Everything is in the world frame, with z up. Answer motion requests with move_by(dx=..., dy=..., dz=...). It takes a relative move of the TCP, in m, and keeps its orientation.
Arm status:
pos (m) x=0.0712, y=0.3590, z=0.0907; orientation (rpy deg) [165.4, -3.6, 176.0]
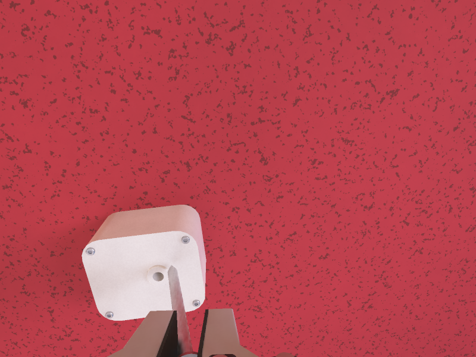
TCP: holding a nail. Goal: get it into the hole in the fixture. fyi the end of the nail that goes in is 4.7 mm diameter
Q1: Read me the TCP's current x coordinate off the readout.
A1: 0.0712 m
